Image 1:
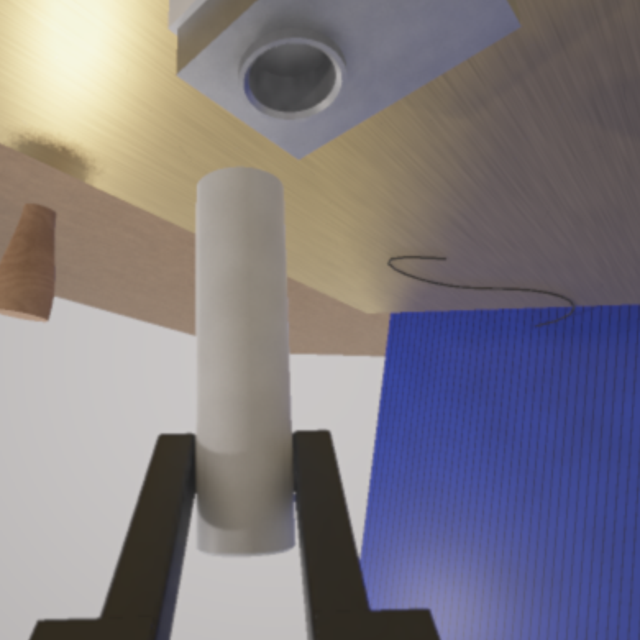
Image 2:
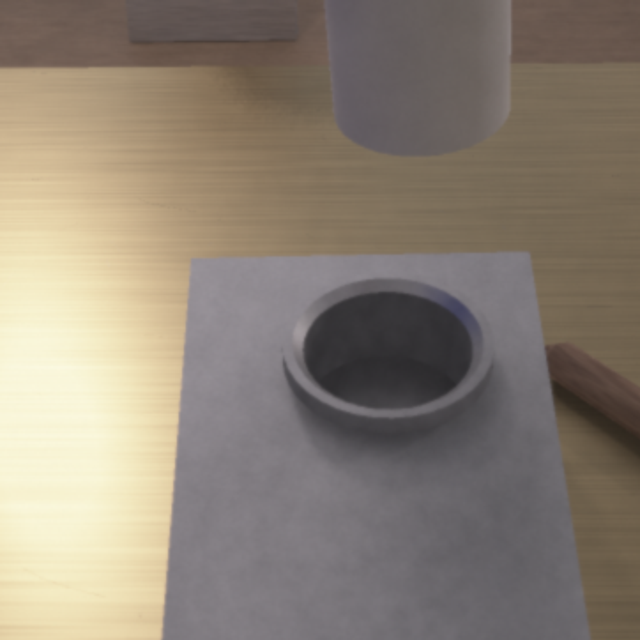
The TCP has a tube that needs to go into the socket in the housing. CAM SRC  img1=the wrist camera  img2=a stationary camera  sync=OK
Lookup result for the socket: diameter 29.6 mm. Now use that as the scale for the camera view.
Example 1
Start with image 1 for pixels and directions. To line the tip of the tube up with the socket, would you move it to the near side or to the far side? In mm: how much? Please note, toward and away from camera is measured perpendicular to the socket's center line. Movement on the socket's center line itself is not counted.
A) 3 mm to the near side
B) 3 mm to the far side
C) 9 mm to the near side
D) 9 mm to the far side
C
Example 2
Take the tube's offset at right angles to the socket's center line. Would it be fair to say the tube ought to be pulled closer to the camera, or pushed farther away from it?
pulled
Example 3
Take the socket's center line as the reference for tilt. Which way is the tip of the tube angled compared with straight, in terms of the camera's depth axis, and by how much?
Toward the camera, 5°
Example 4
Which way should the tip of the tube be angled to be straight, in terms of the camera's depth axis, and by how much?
Away from the camera, 5°
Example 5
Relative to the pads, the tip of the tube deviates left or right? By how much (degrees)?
0°
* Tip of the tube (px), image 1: (240, 190)
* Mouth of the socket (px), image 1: (292, 84)
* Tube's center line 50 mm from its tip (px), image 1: (242, 335)
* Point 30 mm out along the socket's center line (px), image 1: (295, 160)
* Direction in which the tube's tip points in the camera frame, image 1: [-0.03, -0.98, 0.20]
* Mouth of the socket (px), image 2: (387, 341)
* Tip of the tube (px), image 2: (421, 107)
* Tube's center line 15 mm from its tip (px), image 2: (418, 25)
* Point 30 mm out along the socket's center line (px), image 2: (390, 203)
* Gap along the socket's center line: 34 mm
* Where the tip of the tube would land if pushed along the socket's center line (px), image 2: (415, 266)
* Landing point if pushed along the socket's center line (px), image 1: (239, 106)
